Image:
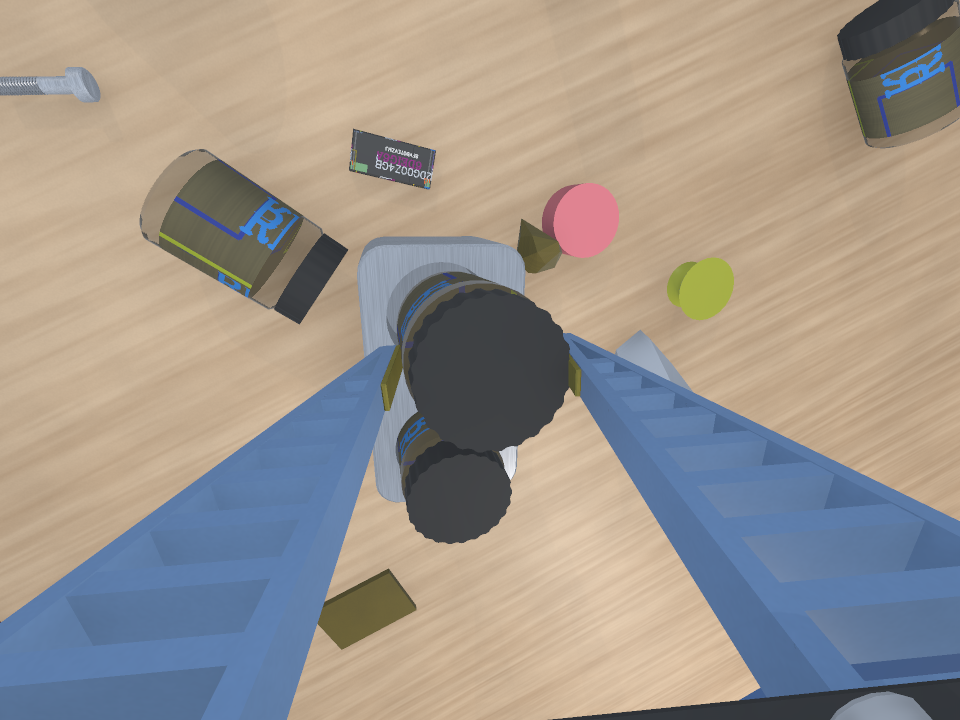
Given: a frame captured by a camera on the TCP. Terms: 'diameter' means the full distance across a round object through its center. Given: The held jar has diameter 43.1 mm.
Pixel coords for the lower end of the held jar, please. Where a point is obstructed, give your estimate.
[452, 326]
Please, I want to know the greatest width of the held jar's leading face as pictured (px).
99 px
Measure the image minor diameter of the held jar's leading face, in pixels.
96 px
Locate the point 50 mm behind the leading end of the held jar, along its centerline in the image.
[480, 360]
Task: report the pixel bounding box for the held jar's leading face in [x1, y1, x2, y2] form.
[401, 276, 499, 373]
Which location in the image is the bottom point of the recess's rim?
[443, 368]
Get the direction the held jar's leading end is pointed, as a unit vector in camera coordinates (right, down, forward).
[-0.22, -0.27, 0.94]
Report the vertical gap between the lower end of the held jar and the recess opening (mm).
12 mm
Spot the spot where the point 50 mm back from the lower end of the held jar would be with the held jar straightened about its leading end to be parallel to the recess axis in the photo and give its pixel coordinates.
[481, 371]
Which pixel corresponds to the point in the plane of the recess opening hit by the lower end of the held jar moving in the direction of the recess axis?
[447, 318]
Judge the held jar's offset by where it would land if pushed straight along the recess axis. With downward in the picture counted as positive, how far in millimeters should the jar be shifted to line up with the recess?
-1 mm
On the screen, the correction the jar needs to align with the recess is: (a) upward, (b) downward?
(a) upward
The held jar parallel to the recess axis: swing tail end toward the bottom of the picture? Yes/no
yes
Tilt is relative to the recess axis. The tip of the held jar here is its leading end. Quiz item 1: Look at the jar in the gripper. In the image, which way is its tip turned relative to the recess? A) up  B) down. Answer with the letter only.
B
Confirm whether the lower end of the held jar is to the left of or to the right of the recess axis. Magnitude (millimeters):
right, 2 mm
